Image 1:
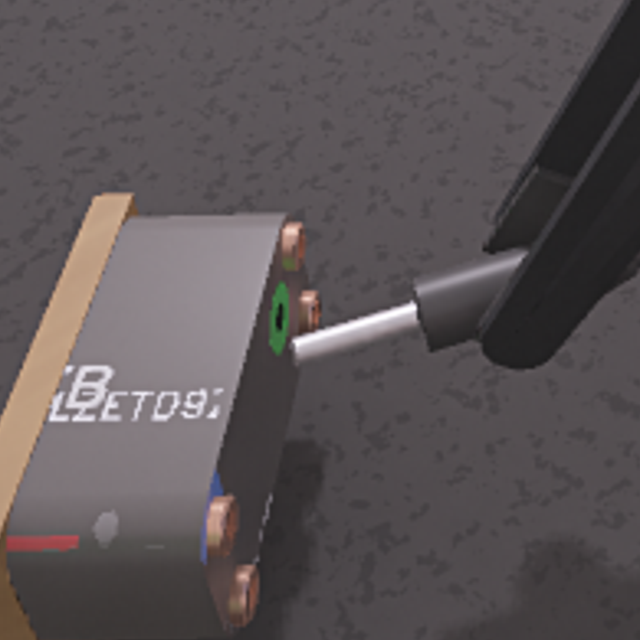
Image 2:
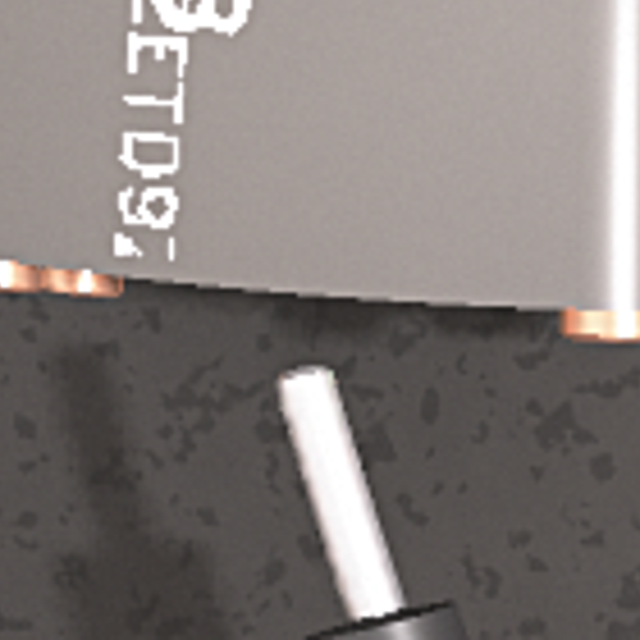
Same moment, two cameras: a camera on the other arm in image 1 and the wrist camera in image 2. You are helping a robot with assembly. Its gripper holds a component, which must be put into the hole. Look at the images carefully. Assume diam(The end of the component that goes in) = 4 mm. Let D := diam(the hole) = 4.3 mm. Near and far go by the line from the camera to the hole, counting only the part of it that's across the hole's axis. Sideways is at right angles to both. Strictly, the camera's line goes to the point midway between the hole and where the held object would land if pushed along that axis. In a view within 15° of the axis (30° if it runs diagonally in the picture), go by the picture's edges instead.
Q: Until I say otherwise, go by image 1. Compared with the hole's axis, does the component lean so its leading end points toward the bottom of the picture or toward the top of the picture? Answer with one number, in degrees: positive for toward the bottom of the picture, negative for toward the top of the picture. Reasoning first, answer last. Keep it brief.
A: Leading end at (292, 354)
20 mm back along its center line: (434, 311)
If it were straight, that would be at (437, 351)
The difference has a component of 39.8 px toward the top of the picture
At about 7.6 px/mm, that's 39.8 / 7.6 = 5.2 mm
Its rear end leans asin(5.2 / 20) = 15° that way, so its leading end points toward the bottom of the picture
So: 15
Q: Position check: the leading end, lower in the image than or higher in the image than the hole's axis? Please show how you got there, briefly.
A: Leading end at (292, 354), hole at (279, 317)
Gap along the axis ≈ 5.3 mm
Pushed straight in, it lands at (254, 355)
Its miss has a component of 37.0 px toward the bottom of the picture
Scale that way ≈ 7.47 px/mm
Offset = 37.0 / 7.47 = 5.0 mm
So: Lower
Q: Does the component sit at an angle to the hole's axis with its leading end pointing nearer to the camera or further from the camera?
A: Nearer
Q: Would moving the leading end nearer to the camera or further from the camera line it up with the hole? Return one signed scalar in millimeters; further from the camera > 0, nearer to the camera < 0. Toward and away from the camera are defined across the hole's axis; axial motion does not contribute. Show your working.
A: Image 1: leading end at (292, 354), hole at (279, 317)
Image 2: leading end at (300, 369), hole at (488, 304)
Let g be the gap along the axis, d the offset away from image 1's camera, and s the offset downward in image 1
s ≈ 5.0 mm
In image 1 it looks 2.1 mm out along the axis: 0.97 g + 0.25 d = 2.1
In image 2 it looks -12.4 mm across the axis (right is positive): 0.76 d - 0.65 s = -12.4
Solving: g = 5.3 mm, d = -12.0 mm
So: 12.0
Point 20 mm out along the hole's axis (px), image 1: (414, 314)
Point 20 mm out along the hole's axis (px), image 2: (485, 580)
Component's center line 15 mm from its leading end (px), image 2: (365, 579)
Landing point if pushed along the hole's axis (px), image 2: (303, 293)
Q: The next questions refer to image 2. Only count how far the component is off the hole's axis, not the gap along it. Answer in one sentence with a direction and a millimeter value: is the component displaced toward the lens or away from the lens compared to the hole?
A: It is displaced 3.6 mm toward the lens.
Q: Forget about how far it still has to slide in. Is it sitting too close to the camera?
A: Yes
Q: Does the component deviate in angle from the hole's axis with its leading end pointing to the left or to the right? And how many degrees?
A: Left, 18°
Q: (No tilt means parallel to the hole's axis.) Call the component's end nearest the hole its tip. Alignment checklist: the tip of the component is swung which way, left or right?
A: left
